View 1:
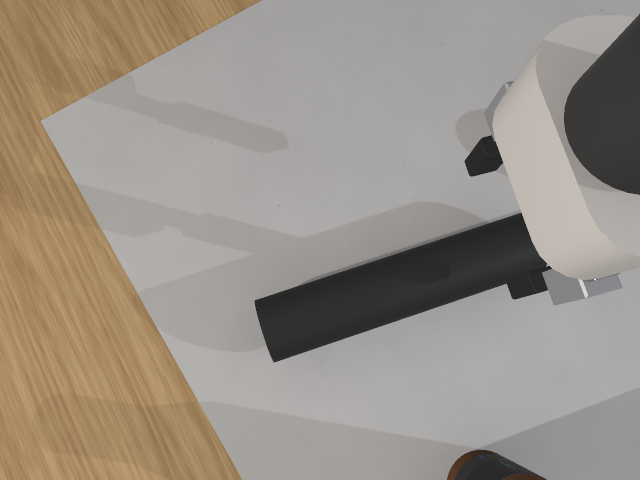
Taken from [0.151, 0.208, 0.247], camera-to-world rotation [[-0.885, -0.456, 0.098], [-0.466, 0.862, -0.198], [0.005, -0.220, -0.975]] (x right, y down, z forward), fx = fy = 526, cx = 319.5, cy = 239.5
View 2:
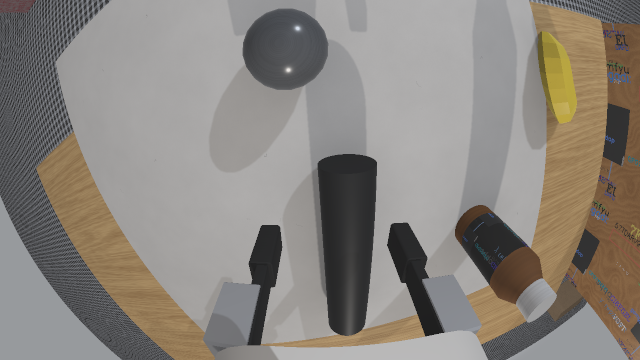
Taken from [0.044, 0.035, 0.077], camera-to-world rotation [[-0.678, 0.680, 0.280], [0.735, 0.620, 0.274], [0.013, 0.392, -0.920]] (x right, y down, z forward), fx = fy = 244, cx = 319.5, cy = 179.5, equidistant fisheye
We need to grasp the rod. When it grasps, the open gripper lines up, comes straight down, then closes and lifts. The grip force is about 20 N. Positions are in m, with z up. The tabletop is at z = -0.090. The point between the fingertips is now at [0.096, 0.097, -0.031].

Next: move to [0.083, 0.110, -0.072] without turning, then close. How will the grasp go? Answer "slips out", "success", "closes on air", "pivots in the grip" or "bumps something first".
success

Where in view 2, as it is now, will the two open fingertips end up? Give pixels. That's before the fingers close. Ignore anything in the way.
[314, 201] and [397, 200]

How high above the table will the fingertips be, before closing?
0.018 m

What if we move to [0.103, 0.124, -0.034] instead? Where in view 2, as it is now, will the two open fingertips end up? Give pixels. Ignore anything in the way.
[309, 264] and [403, 260]

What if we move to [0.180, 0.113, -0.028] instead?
[231, 313] and [311, 318]

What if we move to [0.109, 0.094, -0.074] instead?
[274, 209] and [357, 209]

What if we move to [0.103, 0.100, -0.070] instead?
[285, 211] and [369, 211]

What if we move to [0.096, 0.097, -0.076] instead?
[288, 199] and [372, 198]

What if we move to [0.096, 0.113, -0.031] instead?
[302, 252] and [404, 248]

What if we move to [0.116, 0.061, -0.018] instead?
[200, 234] and [315, 237]
